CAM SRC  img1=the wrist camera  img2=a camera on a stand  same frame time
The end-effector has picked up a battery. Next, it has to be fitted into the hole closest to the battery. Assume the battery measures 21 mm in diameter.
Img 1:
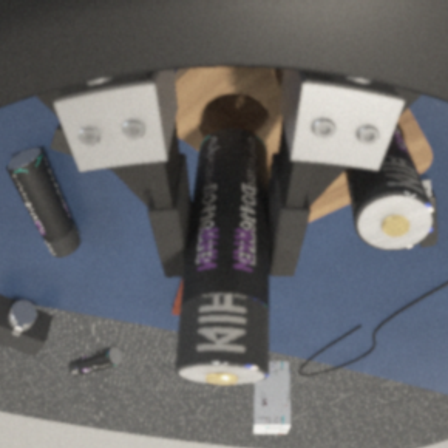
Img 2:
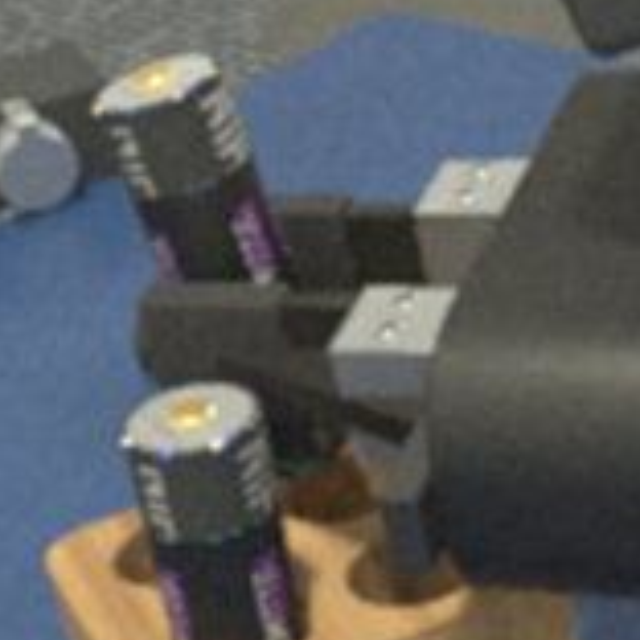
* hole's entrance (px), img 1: [235, 123]
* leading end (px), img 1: [233, 152]
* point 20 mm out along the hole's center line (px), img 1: [228, 157]
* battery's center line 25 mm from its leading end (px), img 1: [229, 212]
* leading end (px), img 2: [296, 447]
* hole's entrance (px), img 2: [338, 487]
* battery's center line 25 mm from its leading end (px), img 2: [249, 325]
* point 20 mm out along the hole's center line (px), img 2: [319, 388]
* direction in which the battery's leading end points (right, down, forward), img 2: [0.28, 0.84, 0.46]
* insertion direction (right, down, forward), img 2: [0.14, 0.87, 0.47]
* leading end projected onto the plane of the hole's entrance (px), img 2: [304, 485]
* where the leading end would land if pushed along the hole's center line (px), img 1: [235, 140]
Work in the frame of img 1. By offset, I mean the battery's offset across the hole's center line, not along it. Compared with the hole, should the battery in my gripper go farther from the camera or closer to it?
It should go closer to the camera.
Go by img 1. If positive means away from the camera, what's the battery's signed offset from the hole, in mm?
+6.4 mm
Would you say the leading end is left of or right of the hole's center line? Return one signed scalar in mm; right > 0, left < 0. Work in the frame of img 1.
1.1
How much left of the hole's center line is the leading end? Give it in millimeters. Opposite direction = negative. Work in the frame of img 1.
-1.1
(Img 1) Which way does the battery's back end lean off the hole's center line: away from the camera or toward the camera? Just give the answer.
away
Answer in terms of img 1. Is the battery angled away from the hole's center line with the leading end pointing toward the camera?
yes
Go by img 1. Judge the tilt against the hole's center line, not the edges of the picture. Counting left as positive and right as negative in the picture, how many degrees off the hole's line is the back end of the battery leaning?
-4°
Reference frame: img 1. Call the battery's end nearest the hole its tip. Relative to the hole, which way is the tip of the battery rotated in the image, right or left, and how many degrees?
Left, 4 degrees
